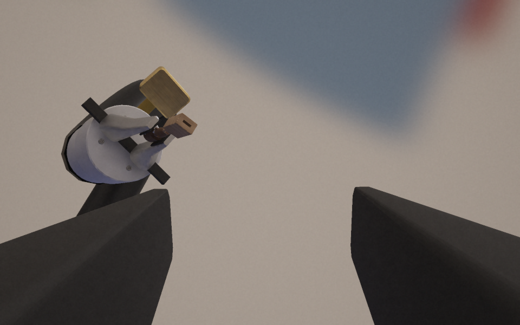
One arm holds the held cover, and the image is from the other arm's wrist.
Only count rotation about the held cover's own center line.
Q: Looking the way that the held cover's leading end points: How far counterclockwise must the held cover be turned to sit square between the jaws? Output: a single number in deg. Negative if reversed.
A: 11
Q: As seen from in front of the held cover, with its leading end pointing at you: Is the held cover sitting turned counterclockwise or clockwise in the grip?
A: Counterclockwise
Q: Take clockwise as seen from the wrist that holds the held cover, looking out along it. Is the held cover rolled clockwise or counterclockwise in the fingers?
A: Clockwise
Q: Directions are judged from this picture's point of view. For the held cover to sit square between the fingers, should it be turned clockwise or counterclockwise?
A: Clockwise
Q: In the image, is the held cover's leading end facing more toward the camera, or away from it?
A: Toward
